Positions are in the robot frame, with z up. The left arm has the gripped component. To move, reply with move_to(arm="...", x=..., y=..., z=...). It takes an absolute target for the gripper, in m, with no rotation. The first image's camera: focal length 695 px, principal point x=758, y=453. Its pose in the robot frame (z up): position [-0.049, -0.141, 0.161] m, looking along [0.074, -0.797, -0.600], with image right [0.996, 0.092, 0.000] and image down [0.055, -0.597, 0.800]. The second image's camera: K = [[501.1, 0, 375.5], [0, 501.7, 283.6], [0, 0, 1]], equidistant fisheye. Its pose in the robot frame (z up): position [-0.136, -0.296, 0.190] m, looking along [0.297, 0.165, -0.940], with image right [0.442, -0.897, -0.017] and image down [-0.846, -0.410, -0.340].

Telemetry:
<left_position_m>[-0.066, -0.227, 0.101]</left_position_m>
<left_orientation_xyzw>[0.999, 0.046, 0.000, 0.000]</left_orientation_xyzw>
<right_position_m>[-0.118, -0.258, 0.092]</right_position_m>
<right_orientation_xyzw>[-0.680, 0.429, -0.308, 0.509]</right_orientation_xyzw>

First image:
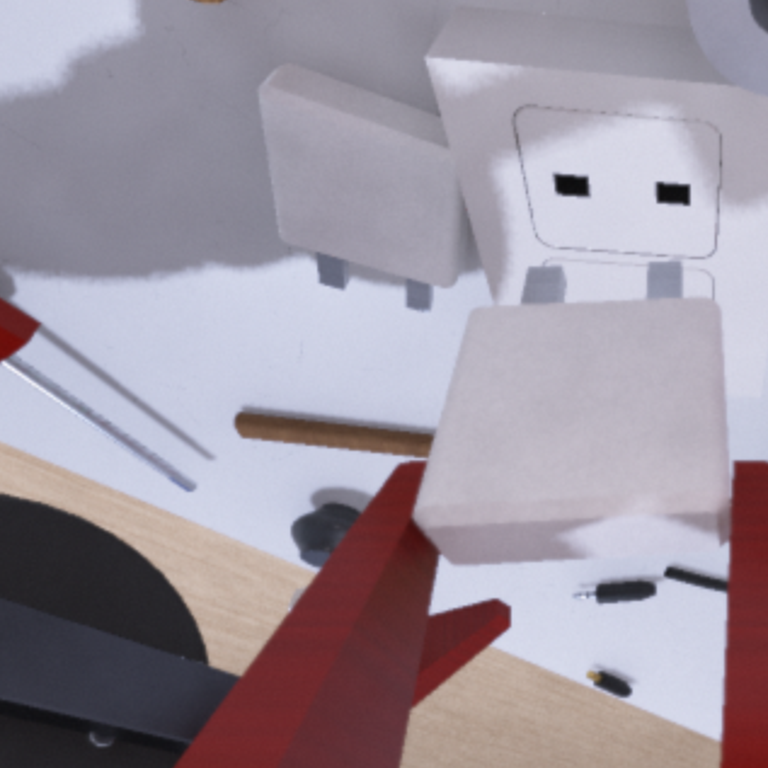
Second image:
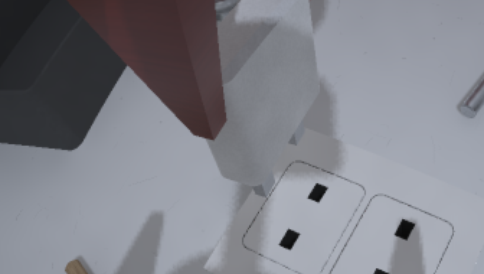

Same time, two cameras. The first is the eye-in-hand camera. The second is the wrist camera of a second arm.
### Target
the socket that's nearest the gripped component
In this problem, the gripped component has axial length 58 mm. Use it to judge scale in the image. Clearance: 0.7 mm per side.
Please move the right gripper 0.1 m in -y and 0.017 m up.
move_to(arm="right", x=-0.118, y=-0.358, z=0.109)
